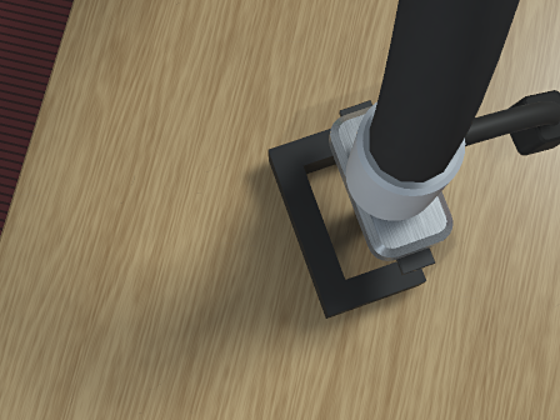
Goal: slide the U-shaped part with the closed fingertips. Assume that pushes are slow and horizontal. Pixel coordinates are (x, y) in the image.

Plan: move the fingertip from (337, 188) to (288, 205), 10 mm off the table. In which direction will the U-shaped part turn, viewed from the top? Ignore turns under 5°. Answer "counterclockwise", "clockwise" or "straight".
counterclockwise
